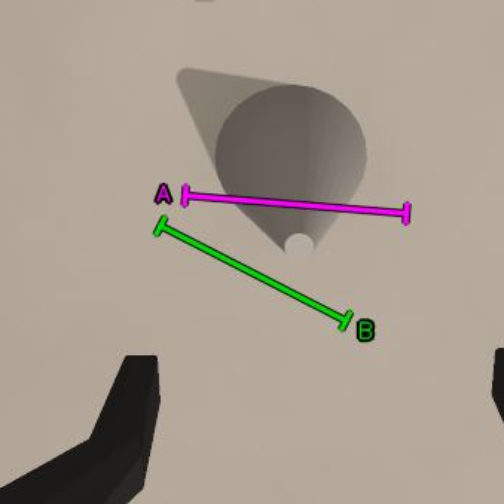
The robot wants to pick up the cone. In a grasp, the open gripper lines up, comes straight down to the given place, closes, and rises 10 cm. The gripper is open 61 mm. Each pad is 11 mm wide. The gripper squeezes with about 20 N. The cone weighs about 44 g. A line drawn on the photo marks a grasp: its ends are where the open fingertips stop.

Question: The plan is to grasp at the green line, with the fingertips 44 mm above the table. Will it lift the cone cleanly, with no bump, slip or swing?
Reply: No
